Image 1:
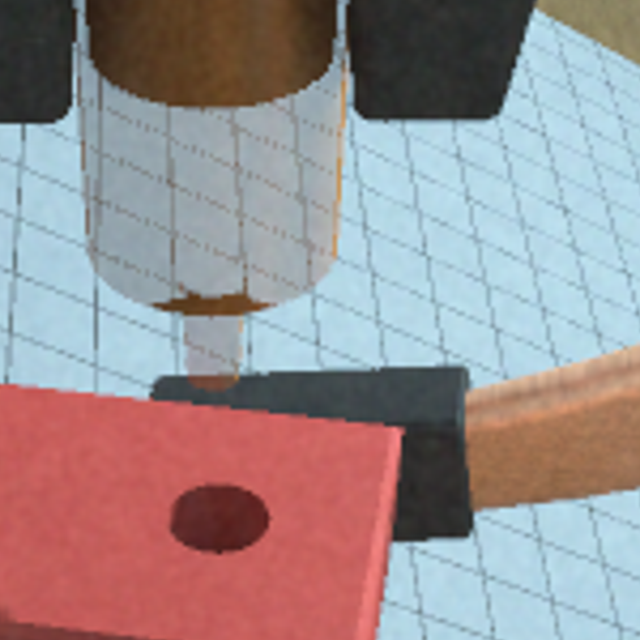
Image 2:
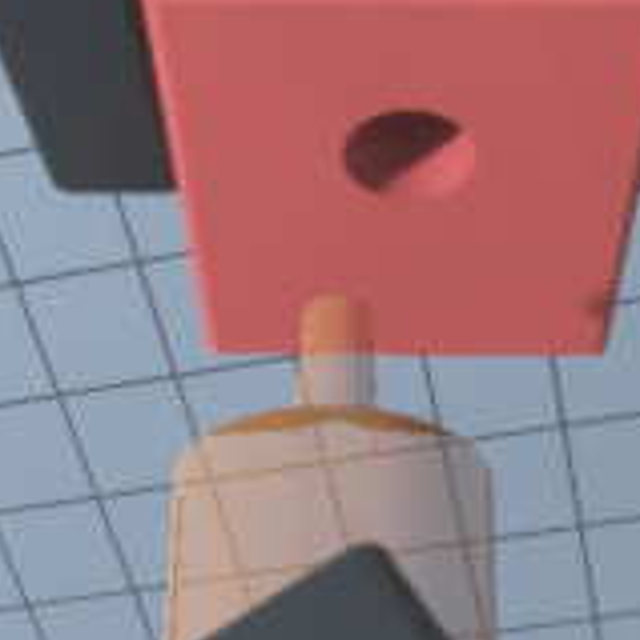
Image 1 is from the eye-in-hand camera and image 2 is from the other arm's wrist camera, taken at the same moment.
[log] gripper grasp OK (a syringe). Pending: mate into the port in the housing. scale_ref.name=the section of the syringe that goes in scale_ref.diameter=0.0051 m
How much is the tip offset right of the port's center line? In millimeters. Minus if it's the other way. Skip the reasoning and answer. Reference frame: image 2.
-4.3

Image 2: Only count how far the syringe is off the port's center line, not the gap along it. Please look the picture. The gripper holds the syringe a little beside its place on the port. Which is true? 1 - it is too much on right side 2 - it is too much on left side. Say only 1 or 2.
2
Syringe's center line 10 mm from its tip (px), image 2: [335, 457]
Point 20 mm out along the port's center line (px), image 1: [217, 314]

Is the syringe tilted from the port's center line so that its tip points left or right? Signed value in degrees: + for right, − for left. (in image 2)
0
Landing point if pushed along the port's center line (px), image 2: [340, 168]
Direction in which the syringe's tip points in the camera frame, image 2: [0.00, -0.93, 0.37]
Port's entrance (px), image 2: [408, 156]
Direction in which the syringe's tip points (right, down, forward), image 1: [0.00, 0.68, 0.74]
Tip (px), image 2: [338, 315]
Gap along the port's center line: 11.1 mm
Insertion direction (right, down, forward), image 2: [0.00, -0.93, 0.37]

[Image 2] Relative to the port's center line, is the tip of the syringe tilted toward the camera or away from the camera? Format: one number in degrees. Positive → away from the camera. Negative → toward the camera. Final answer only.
0
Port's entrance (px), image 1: [218, 518]

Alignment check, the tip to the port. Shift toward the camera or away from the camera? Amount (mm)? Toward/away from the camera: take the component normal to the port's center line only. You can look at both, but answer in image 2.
1.3 mm toward
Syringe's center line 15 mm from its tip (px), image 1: [212, 207]
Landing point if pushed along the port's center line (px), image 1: [213, 482]
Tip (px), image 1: [213, 374]
